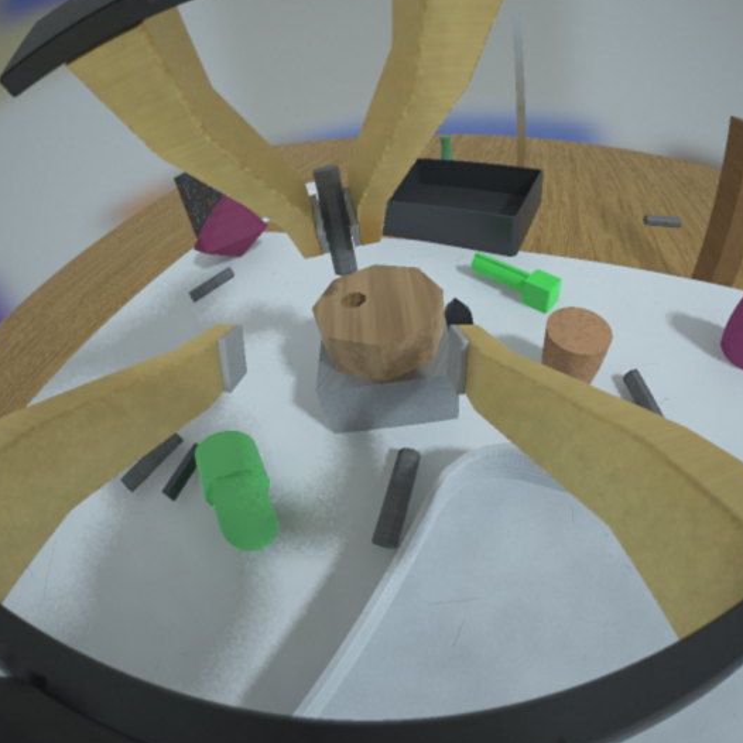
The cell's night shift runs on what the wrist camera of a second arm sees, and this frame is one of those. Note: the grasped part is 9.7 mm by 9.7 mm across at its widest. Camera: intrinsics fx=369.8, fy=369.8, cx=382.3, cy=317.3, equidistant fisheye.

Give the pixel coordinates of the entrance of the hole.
[353, 299]

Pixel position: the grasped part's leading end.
[346, 270]

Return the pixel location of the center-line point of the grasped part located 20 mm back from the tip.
[336, 225]

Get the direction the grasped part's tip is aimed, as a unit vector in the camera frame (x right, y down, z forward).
[0.14, 0.81, 0.57]

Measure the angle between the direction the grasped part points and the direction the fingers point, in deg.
42.0

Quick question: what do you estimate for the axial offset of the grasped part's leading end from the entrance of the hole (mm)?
16.7

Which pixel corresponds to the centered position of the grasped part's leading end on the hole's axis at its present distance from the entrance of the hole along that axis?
[346, 268]

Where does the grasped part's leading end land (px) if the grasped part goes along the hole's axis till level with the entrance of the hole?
[353, 301]

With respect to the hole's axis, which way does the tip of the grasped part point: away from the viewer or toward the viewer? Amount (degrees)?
4.6° toward

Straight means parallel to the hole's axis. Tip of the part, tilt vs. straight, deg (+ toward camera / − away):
4.6°

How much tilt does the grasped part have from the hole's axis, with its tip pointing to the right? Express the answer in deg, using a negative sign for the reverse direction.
-0.9
